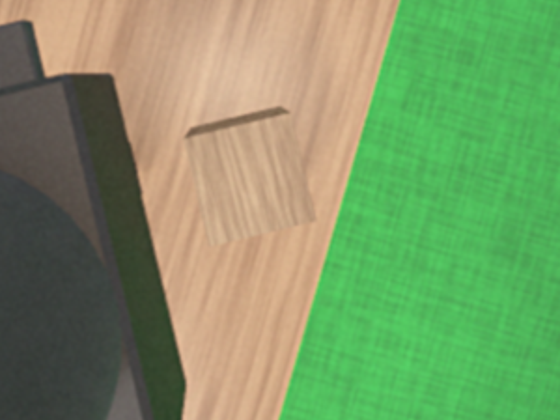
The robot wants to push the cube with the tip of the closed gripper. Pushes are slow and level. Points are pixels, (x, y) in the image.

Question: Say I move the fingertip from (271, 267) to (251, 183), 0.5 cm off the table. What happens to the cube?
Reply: It slides along with almost no turn.

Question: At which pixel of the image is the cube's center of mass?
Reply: (247, 169)

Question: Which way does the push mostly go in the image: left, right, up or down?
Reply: up
